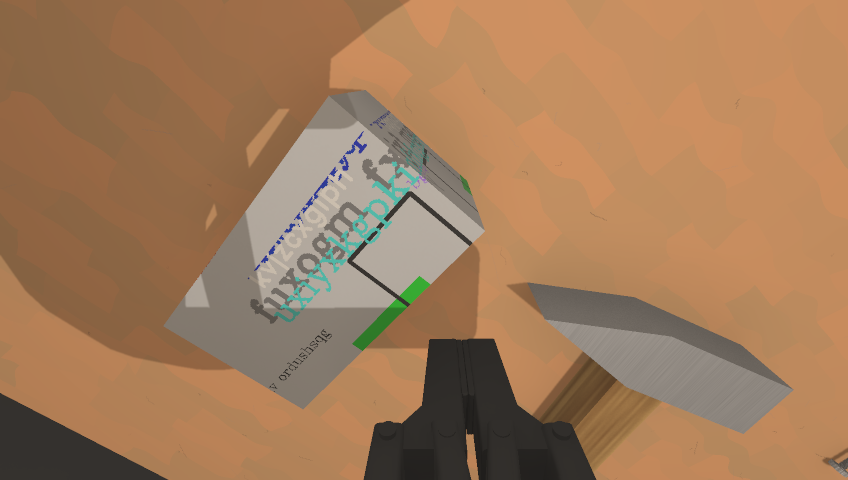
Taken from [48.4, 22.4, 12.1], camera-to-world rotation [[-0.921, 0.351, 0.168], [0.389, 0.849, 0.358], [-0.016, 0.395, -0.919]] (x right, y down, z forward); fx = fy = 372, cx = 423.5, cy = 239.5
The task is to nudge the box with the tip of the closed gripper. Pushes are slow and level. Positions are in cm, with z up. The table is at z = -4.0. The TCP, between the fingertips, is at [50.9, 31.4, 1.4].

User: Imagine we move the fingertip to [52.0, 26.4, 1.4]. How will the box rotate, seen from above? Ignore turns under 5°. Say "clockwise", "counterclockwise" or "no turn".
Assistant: counterclockwise

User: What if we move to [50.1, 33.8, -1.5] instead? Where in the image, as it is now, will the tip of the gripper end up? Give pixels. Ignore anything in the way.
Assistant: [492, 346]

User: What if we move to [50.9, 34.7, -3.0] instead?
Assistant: [478, 345]

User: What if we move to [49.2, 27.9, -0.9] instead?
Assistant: [467, 233]

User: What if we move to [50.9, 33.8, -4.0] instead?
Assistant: [470, 320]
